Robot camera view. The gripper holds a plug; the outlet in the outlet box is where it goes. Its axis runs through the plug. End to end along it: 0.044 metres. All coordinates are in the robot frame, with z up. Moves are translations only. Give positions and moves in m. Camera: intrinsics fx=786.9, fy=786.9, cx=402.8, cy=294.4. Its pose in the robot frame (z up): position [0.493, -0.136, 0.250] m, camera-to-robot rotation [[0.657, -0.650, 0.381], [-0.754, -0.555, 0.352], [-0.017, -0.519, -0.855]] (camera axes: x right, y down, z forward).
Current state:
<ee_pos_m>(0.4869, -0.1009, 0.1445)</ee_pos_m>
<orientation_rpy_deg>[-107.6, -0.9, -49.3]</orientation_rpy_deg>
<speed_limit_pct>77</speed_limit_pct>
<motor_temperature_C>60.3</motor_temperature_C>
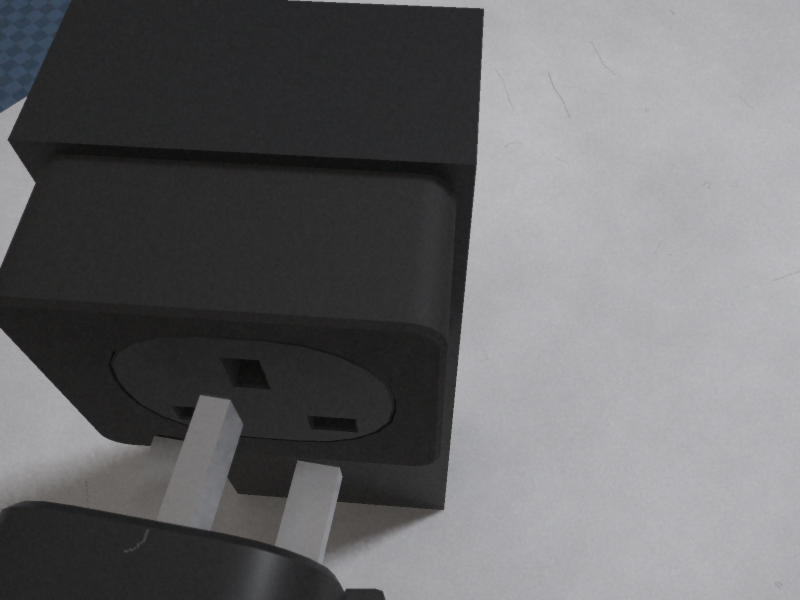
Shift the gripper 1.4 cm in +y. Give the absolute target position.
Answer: (0.4869, -0.0869, 0.1445)
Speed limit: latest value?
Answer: 77%
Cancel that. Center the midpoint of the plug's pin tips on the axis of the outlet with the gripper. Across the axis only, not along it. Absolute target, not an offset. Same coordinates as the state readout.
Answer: (0.4868, -0.1008, 0.1368)
